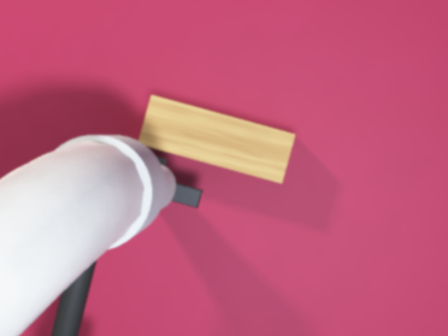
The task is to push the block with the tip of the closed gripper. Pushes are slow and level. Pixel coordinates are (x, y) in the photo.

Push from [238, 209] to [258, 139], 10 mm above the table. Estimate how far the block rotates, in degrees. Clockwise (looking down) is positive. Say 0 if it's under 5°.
-30
